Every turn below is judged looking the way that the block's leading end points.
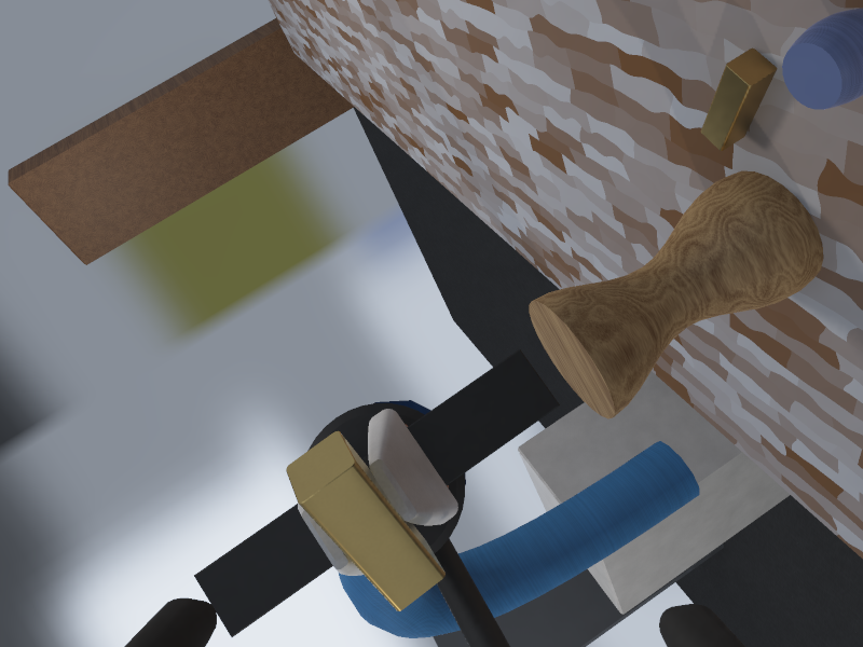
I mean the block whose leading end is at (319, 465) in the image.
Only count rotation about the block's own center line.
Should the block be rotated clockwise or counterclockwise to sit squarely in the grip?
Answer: counterclockwise
